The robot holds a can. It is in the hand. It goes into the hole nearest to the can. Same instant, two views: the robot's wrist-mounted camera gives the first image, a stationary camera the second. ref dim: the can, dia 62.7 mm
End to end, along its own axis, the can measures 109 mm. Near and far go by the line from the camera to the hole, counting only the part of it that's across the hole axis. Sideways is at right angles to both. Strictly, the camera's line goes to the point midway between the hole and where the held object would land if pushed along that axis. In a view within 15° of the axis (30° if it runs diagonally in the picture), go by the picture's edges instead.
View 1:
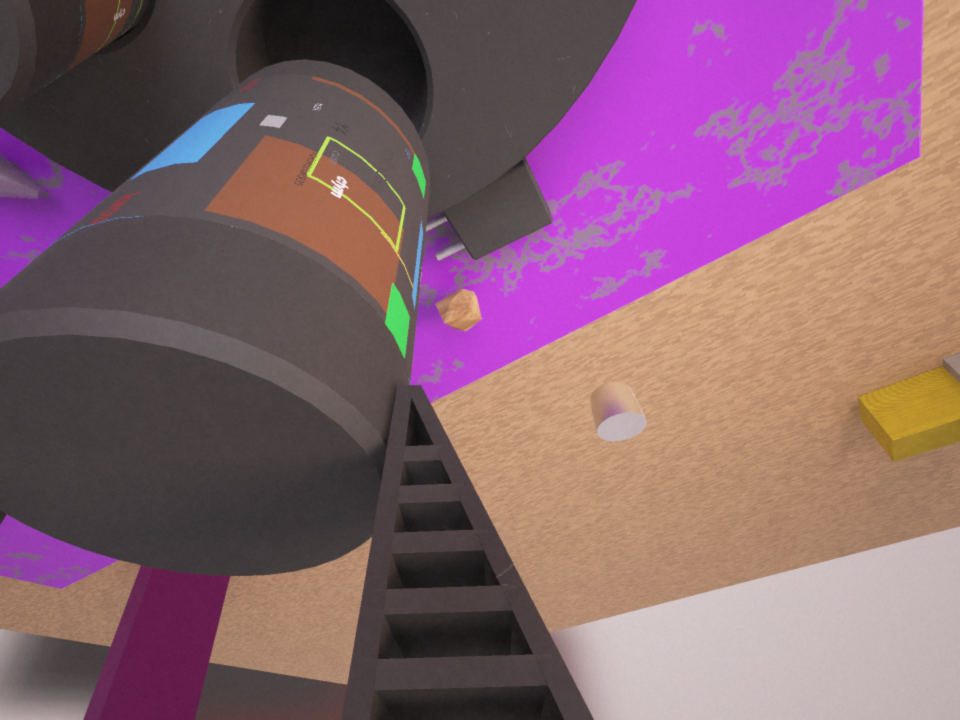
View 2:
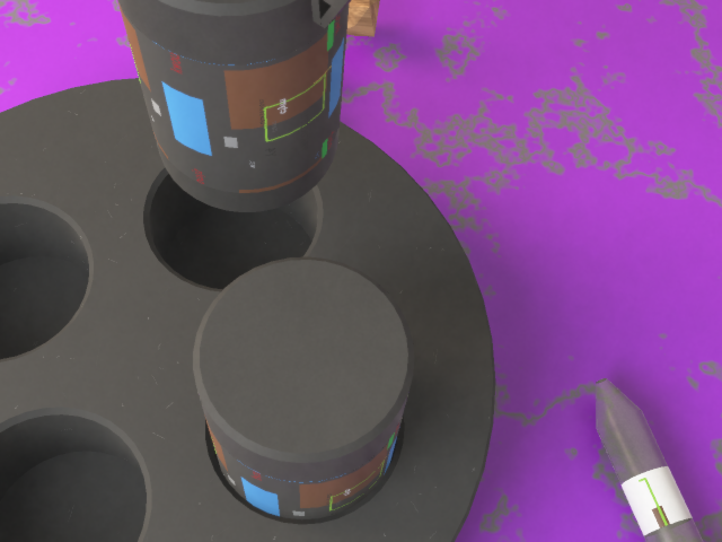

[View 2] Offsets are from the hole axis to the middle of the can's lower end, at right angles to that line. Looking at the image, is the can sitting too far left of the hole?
No

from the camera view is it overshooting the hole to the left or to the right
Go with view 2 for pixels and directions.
to the right

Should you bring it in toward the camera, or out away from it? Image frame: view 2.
In toward the camera

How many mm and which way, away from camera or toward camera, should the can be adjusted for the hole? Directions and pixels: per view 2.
7.6 mm toward the camera.

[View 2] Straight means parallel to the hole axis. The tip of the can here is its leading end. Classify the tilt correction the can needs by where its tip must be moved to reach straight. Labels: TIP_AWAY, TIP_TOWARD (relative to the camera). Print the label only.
TIP_TOWARD

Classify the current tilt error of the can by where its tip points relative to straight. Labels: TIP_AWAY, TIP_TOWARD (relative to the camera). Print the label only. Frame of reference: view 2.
TIP_AWAY
